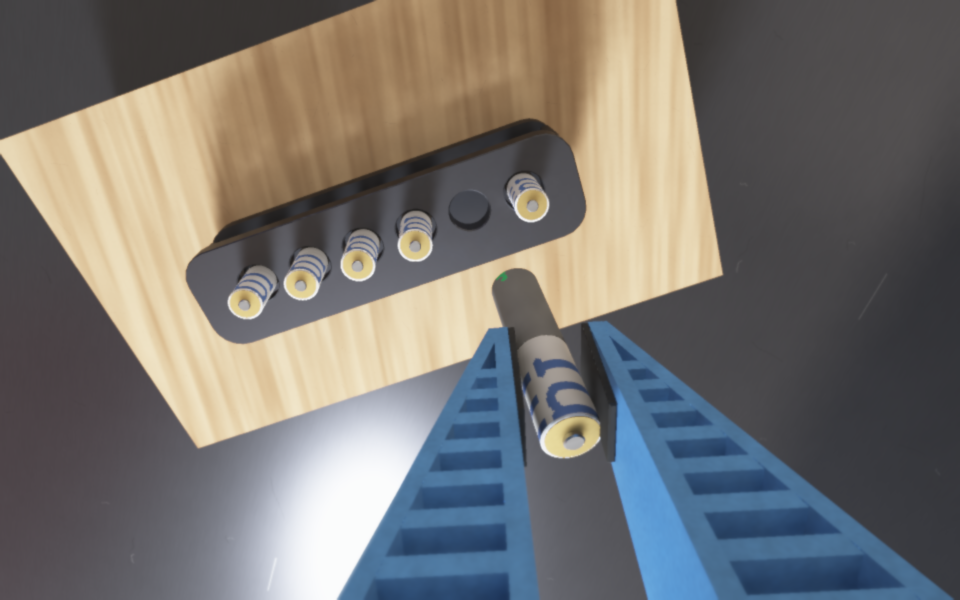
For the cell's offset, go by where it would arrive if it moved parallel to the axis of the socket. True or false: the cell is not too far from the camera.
True
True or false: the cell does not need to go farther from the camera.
False
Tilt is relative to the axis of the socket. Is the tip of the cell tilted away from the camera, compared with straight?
No
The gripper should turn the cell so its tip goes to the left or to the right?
So the tip goes to the right.
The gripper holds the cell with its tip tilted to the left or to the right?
The tip is tilted to the left.
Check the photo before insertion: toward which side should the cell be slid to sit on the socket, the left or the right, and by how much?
The left, 6 mm
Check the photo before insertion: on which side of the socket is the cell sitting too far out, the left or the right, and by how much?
The right, 6 mm
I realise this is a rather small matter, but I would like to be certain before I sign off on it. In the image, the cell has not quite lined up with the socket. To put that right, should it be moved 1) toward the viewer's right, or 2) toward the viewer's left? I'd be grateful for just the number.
2
